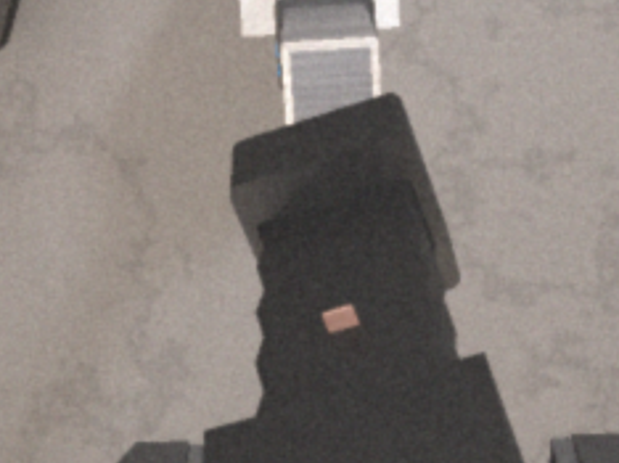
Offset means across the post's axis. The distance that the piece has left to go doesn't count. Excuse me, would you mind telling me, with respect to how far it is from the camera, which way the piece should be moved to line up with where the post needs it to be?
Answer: Nearer the camera

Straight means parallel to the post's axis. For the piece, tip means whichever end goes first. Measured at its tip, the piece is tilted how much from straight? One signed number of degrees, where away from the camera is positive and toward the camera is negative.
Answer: -11°

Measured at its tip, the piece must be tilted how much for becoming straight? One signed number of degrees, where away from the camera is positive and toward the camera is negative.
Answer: +11°

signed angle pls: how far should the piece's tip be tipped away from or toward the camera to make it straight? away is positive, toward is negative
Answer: +11°

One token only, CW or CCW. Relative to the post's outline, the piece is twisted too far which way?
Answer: CCW
